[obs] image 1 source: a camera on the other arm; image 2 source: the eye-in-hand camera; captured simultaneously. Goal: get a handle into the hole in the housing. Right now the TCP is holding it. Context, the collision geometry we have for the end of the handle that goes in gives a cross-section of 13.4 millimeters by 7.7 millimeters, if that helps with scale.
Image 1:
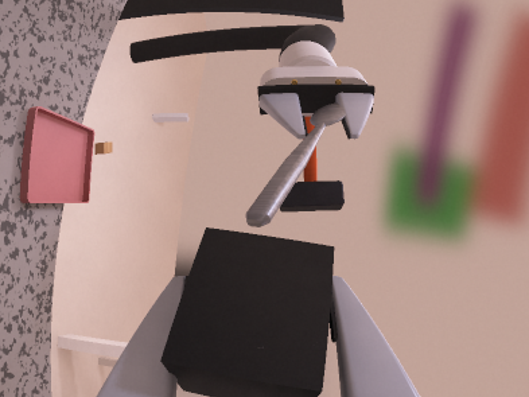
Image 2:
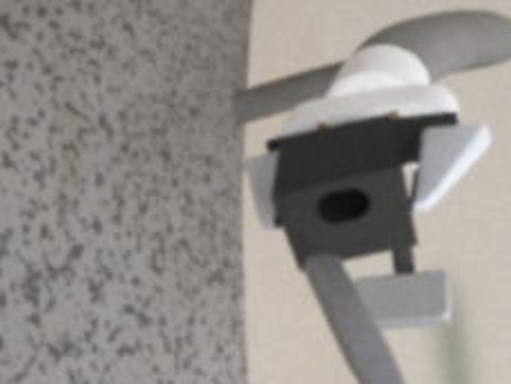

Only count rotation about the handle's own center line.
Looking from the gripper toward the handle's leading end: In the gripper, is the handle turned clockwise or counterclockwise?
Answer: clockwise
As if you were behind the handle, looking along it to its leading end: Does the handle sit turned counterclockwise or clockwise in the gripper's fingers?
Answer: clockwise
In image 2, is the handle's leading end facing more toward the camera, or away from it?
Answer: away
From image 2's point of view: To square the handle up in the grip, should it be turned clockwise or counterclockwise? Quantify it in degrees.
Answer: counterclockwise, 16°
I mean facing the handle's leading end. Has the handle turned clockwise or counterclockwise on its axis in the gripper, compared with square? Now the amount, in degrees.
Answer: counterclockwise, 16°
